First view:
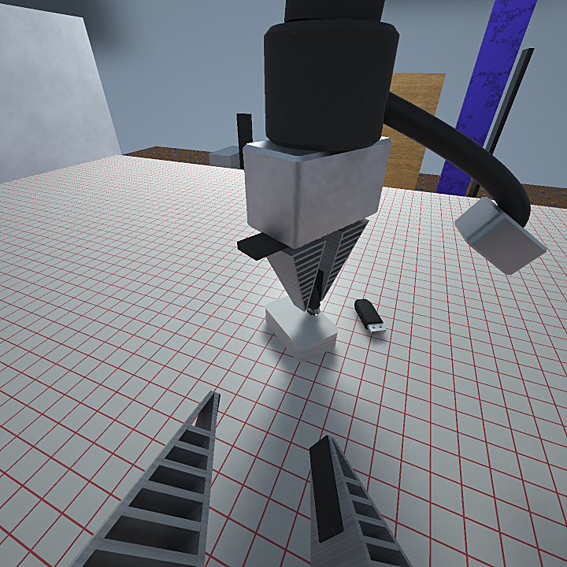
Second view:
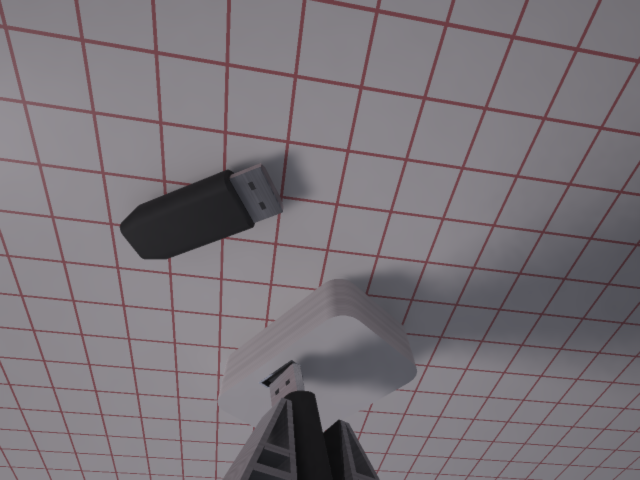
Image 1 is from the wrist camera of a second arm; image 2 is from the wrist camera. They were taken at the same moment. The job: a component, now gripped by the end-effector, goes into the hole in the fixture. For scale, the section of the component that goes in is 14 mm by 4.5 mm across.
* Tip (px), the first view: (313, 310)
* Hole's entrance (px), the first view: (309, 310)
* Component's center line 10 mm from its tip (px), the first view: (311, 303)
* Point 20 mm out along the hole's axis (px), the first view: (311, 292)
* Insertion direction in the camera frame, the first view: [-0.01, 0.82, 0.57]
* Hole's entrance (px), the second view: (281, 375)
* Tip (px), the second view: (286, 374)
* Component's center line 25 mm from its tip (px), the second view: (300, 461)
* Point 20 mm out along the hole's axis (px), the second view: (277, 436)
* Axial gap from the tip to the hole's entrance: 2 mm
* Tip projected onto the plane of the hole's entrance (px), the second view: (286, 369)
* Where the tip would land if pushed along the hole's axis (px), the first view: (312, 312)
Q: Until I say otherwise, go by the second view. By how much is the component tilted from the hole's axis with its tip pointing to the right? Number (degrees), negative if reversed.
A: -12
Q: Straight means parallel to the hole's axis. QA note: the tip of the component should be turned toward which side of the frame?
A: Right
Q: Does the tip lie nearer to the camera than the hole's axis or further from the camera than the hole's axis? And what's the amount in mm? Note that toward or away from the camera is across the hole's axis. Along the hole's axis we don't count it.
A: Nearer, 3 mm
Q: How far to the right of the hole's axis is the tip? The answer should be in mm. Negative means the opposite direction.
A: +2
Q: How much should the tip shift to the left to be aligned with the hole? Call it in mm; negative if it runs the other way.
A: +2
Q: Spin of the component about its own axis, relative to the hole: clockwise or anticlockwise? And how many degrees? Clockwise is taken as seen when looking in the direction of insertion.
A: Anticlockwise, 12°
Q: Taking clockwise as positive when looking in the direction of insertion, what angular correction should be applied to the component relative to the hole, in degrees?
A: 12°
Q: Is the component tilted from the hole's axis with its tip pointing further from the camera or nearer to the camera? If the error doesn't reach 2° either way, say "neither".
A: Nearer
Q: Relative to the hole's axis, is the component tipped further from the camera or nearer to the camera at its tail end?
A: Further
